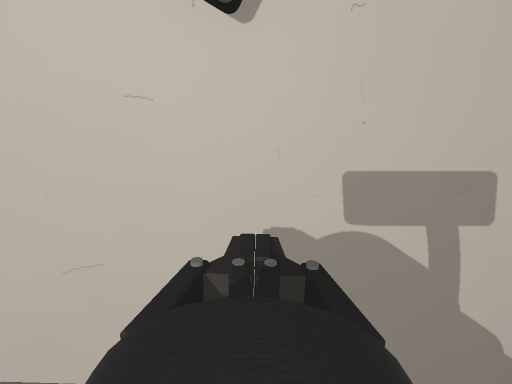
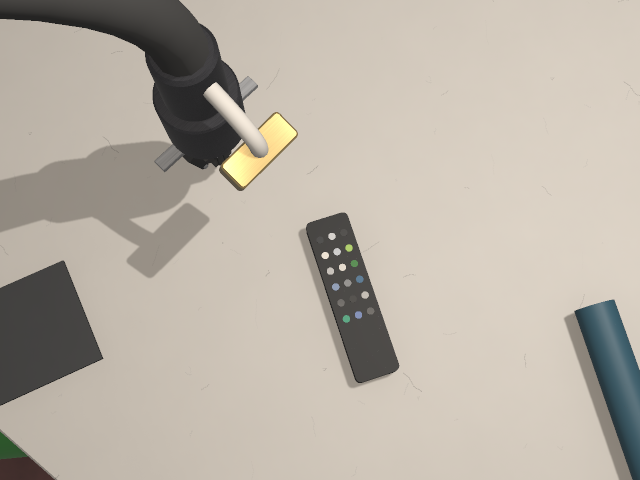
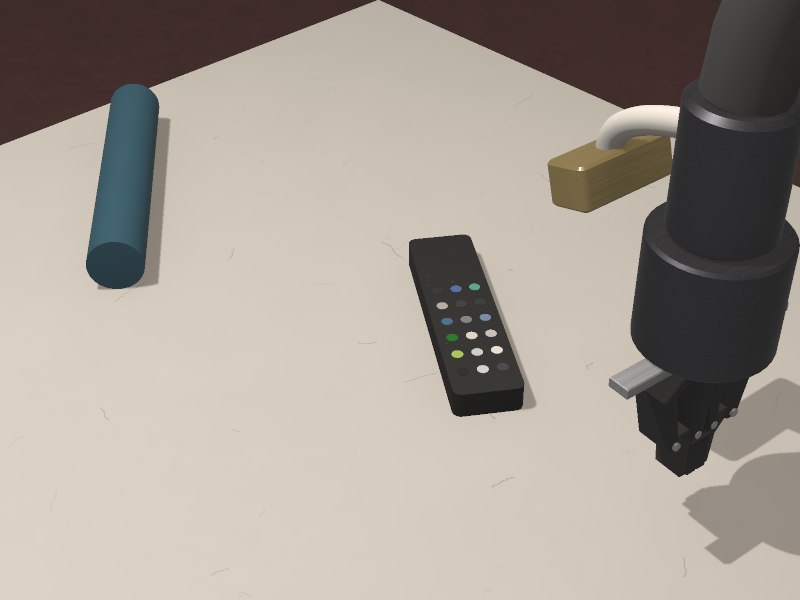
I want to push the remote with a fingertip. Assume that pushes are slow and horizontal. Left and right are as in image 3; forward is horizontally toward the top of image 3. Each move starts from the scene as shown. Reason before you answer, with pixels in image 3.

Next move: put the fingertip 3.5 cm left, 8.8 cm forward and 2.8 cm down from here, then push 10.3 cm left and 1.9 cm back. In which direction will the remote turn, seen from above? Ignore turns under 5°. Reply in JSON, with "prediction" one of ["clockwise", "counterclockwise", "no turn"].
Center of mass: (462, 318)
Path: (588, 388) to (413, 410)
Looking along the push, its line passes 7.5 cm left of the center of mass.
Pushing on the left turns it clockwise.
Answer: {"prediction": "clockwise"}

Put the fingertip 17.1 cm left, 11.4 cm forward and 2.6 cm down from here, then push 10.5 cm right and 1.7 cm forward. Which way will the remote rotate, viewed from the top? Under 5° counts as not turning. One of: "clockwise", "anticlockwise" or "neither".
Center of mass: (462, 318)
Path: (357, 358) to (529, 339)
Looking along the push, its line passes 2.7 cm right of the center of mass.
Pushing on the right turns it counterclockwise.
Answer: anticlockwise

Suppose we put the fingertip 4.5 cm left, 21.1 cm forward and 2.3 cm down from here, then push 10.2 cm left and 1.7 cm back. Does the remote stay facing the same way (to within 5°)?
Center of mass: (462, 318)
Path: (551, 260) to (397, 276)
Looking along the push, its line passes 4.9 cm right of the center of mass.
Pushing on the right turns it counterclockwise.
Answer: No

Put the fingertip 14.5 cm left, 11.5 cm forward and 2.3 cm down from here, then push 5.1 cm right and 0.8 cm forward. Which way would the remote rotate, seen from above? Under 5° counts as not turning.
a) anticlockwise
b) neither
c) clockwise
Center of mass: (462, 318)
Path: (400, 353) to (484, 345)
Looking along the push, its line passes 3.1 cm right of the center of mass.
Pushing on the right turns it counterclockwise.
Answer: a
